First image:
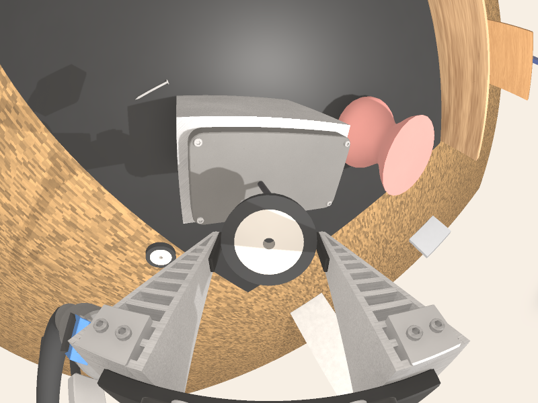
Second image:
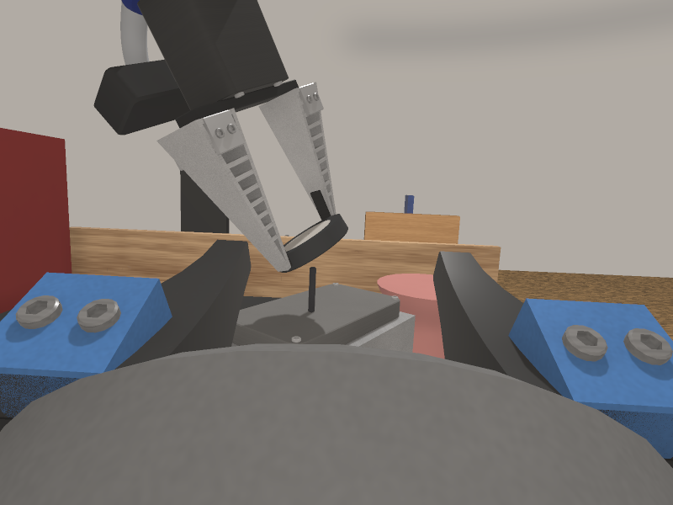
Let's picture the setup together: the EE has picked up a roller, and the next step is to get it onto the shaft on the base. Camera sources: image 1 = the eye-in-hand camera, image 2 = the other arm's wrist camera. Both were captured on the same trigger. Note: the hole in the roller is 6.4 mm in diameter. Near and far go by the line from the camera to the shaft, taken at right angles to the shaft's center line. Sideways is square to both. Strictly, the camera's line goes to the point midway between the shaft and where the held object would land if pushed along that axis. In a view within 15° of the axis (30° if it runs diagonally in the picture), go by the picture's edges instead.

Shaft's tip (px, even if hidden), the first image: [278, 207]
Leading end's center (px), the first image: [269, 237]
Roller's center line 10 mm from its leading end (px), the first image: [269, 243]
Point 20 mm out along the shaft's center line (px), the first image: [293, 228]
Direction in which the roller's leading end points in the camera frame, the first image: [0.00, -0.15, 0.99]
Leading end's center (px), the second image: [314, 249]
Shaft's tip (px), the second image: [312, 267]
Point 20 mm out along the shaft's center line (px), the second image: [314, 237]
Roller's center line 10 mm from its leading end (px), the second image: [305, 236]
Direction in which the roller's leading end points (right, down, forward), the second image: [0.53, 0.83, 0.20]
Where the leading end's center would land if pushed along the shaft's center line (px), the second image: [313, 271]
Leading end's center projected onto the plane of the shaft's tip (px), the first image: [260, 222]

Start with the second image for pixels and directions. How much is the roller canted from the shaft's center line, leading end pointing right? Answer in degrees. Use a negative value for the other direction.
34

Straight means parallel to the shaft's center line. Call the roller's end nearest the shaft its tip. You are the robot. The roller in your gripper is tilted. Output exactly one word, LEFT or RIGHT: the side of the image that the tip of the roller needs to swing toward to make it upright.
LEFT

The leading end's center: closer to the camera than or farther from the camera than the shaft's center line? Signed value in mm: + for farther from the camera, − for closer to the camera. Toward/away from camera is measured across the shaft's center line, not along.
-14.1

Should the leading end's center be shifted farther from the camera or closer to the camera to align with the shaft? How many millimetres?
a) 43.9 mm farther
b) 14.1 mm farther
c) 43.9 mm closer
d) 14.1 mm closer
b

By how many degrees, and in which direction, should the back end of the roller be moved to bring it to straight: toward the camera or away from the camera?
4°, away from the camera

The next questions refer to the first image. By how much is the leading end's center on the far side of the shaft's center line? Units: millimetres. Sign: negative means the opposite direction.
2.1

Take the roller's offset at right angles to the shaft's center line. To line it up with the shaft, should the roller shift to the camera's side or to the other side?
the camera's side
